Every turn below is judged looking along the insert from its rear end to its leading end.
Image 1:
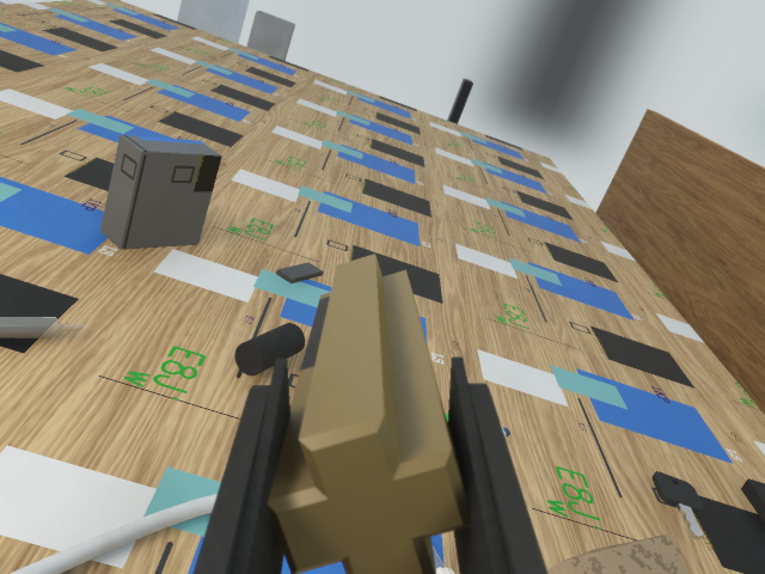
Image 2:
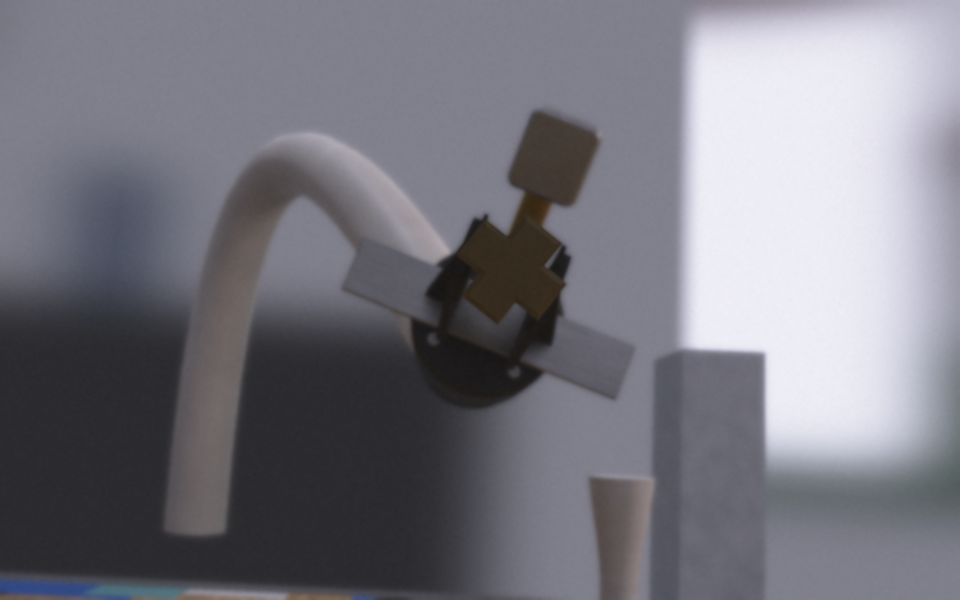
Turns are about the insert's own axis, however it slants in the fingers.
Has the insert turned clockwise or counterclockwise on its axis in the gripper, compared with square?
counterclockwise
